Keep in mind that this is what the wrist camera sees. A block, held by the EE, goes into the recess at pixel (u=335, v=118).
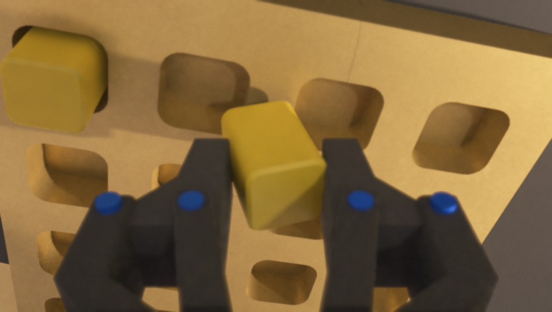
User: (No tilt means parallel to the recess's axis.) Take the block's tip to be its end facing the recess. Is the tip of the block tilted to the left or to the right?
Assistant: The tip is tilted to the left.
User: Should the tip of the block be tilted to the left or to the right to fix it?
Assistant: The tip should be tilted to the right.
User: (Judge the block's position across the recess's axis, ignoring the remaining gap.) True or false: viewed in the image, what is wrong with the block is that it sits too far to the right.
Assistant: False
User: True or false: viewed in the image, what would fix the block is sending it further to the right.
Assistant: True
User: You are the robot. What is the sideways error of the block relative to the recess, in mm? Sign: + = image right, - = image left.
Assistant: -19.8 mm
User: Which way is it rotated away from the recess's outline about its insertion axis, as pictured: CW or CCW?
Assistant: CCW
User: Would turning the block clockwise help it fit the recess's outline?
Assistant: Yes.
